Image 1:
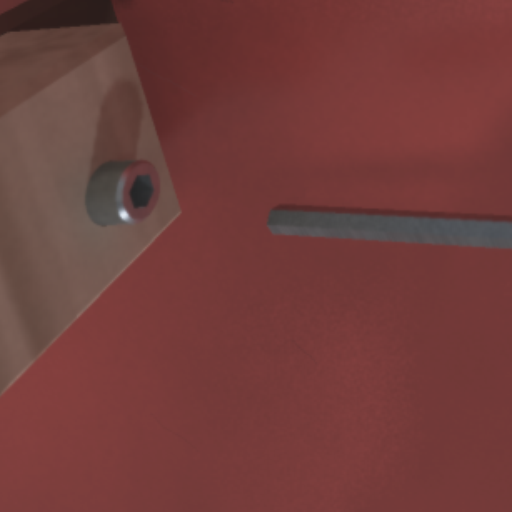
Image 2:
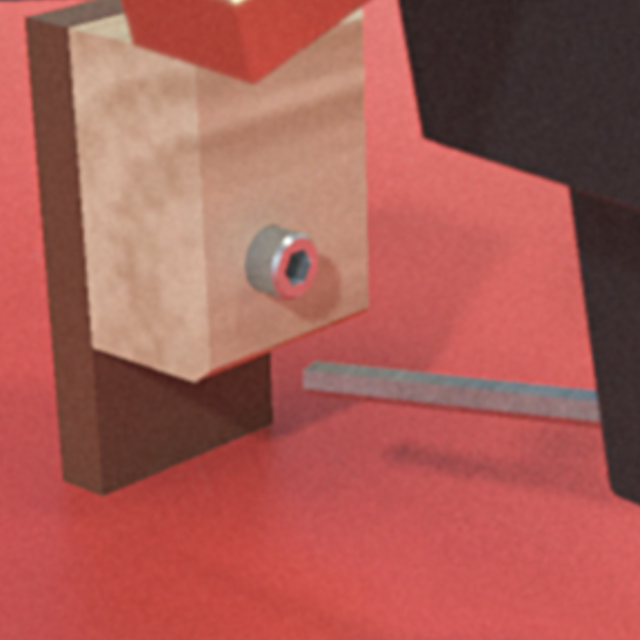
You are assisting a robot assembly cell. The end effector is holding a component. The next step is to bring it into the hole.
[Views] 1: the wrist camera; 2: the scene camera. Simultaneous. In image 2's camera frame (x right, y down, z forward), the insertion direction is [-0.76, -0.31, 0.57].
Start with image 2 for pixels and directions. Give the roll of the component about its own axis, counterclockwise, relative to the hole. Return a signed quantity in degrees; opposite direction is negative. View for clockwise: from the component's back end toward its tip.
17

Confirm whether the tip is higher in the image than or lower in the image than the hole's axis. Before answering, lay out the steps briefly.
Tip at (312, 378), hole at (298, 267)
Gap along the axis ≈ 9.7 mm
Pushed straight in, it lands at (238, 354)
Its miss has a component of 100.4 px down in the image
Scale that way ≈ 10.47 px/mm
Offset = 100.4 / 10.47 = 9.6 mm
Answer: Lower

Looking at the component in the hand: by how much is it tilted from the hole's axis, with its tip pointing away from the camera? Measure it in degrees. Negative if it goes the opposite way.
4

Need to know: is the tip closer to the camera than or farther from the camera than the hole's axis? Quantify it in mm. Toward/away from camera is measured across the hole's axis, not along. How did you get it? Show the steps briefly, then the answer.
Image 2: tip at (312, 378), hole at (298, 267)
Image 1: tip at (275, 218), hole at (141, 191)
Let g be the gap along the axis, d the offset away from image 2's camera, and s the offset downward in image 2
s ≈ 9.6 mm
In image 2 it looks 4.1 mm out along the axis: 0.76 g + 0.66 d - 0.02 s = 4.1
In image 1 it looks 3.8 mm across the axis (down is positive): -1.0 d - 0.09 s = 3.8
Solving: g = 9.7 mm, d = -4.7 mm
Answer: Closer, 4.7 mm

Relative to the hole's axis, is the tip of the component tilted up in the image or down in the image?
Down

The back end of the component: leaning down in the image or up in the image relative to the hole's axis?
Up
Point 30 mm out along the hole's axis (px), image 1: (406, 176)
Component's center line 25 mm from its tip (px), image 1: (468, 229)
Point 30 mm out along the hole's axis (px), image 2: (540, 338)
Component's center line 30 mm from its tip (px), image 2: (565, 405)
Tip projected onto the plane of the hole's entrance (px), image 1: (198, 222)

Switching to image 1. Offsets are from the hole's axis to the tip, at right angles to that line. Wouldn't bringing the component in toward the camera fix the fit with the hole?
Yes

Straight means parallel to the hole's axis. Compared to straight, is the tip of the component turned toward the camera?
No

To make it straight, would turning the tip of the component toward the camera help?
Yes
